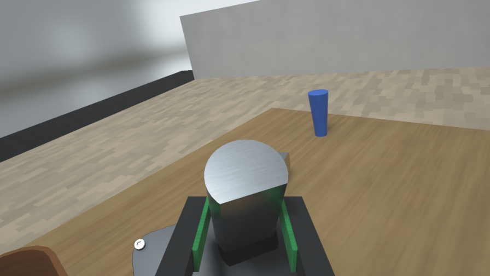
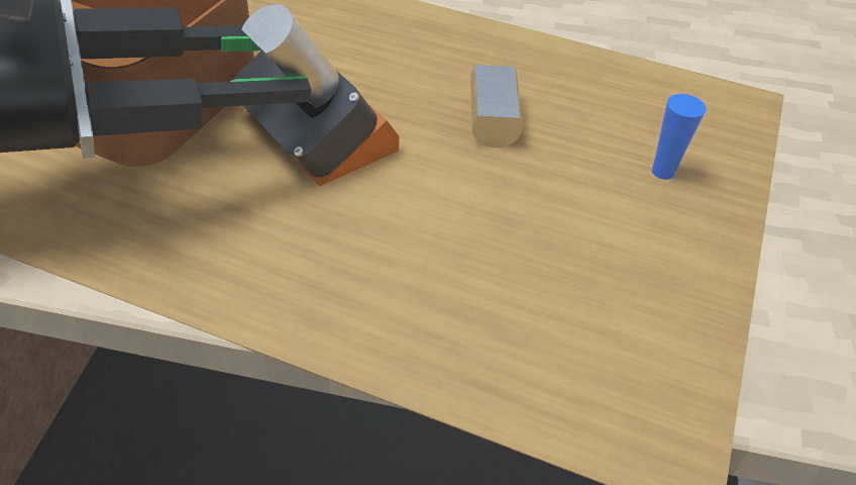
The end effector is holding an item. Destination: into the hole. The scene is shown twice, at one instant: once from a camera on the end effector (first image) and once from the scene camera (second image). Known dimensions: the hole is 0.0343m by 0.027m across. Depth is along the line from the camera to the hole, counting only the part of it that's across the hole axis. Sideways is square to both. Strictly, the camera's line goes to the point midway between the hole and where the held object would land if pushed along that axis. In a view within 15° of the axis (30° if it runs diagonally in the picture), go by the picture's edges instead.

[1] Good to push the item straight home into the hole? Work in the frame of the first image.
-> No. Move the item 2 mm right and 6 mm to the near side. Then slide it straight in.
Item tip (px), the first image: (244, 227)
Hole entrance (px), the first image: (247, 240)
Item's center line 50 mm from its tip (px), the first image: (245, 183)
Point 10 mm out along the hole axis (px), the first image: (247, 233)
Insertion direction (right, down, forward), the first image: [0.00, 0.61, 0.79]
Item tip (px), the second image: (314, 86)
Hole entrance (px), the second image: (310, 96)
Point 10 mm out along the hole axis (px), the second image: (303, 87)
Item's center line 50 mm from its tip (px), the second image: (273, 38)
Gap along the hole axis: 4 mm
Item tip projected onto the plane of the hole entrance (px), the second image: (317, 89)
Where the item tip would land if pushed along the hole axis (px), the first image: (244, 230)
